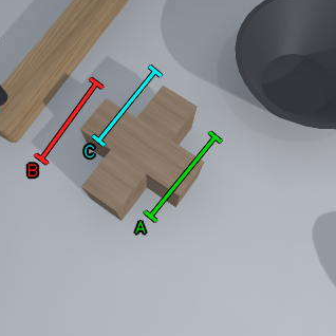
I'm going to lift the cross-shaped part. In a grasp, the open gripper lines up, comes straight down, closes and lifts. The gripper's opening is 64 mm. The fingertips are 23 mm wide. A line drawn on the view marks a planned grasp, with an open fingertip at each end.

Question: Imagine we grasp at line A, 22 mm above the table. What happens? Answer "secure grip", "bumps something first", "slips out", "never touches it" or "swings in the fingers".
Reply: secure grip
